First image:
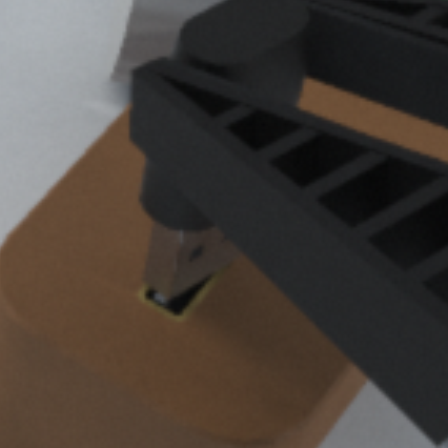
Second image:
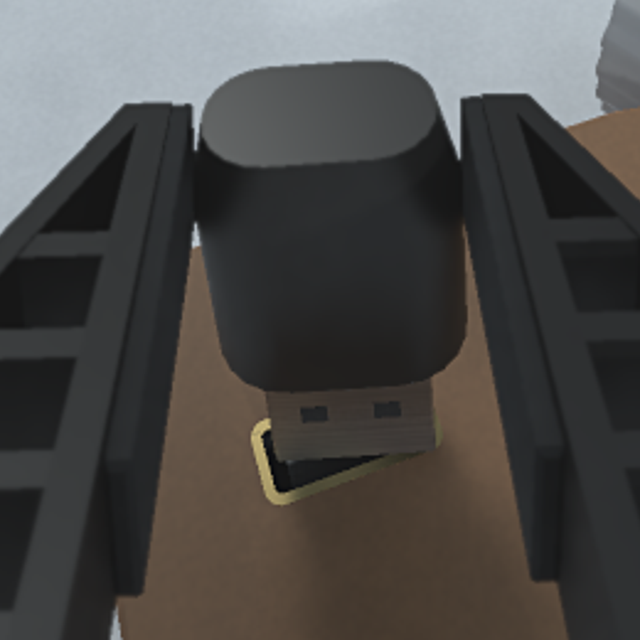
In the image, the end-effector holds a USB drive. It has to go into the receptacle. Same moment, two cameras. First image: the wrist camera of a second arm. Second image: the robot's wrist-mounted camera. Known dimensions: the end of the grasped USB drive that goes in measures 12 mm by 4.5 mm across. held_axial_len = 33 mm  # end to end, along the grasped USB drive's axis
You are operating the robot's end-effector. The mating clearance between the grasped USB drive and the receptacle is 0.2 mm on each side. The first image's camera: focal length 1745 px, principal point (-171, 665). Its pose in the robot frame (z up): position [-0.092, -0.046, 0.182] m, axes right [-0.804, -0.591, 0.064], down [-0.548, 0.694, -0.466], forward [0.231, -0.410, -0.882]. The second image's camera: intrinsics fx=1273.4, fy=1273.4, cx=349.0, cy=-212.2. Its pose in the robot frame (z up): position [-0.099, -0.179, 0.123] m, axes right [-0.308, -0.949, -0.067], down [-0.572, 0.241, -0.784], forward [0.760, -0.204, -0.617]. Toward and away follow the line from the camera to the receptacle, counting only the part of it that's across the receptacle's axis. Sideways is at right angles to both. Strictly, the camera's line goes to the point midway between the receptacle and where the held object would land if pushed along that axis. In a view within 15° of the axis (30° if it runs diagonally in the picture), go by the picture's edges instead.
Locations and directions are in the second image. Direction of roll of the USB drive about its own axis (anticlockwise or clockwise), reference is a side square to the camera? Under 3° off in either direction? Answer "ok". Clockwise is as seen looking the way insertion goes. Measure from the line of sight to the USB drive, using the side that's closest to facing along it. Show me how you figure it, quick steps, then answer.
Across its tip, its midline runs from (276, 434) to (434, 424)
Square to the camera, that would run from (276, 440) to (433, 418)
So it's rolled about 5° clockwise
=> Clockwise

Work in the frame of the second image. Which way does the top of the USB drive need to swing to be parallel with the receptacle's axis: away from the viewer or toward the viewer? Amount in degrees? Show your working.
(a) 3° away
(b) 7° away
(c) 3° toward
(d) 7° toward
If it were straight, the USB drive would be seen about 25° from end-on
It's seen about 32° from end-on
Its top leans 32 - 25 = 7° away from the viewer, so its tip points toward the viewer
=> d

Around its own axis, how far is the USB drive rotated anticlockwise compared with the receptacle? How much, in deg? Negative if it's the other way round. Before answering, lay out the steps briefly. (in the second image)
Across its tip, its midline runs from (276, 434) to (434, 424)
Matched to the receptacle, that would run from (279, 455) to (429, 404)
So it's rolled about 16° clockwise
=> -16
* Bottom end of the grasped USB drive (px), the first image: (191, 268)
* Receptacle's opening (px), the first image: (187, 274)
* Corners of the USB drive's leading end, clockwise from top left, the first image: (141, 280), (214, 236), (241, 257), (167, 302)
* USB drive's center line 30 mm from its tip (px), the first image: (238, 53)
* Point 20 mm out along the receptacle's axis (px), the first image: (233, 151)
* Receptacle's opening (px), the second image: (346, 435)
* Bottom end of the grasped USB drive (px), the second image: (355, 429)
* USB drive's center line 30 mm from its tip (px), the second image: (323, 149)
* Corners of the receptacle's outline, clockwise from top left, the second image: (259, 432), (412, 378), (434, 438), (276, 496)
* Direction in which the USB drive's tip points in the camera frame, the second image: [0.07, 0.85, 0.51]
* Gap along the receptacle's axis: 0.4 mm
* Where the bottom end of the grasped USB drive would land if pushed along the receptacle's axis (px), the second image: (355, 432)
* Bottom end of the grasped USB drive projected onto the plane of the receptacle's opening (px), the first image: (190, 271)

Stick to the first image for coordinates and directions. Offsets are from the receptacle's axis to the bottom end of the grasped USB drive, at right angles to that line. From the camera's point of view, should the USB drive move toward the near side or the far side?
Toward the near side.

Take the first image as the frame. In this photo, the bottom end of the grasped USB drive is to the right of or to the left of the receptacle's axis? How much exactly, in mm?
Right, 0.2 mm
